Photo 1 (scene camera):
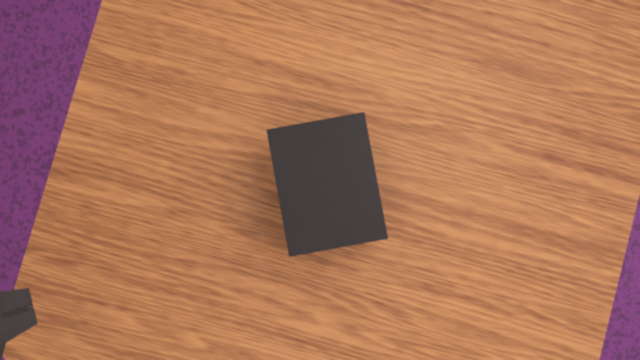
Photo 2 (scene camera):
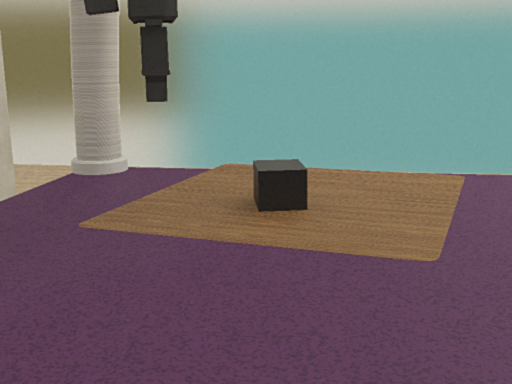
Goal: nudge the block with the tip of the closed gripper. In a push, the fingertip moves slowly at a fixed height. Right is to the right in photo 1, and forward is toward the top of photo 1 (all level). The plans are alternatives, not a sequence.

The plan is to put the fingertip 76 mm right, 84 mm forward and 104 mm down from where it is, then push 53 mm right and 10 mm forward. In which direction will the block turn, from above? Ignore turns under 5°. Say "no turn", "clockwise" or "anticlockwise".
clockwise

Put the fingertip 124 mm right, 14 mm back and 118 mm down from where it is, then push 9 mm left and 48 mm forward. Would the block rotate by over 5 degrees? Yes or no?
Yes

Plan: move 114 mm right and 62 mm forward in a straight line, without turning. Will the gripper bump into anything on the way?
No

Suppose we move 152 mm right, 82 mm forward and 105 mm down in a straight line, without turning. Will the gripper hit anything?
Yes

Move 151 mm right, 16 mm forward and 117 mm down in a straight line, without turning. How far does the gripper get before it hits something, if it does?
About 136 mm
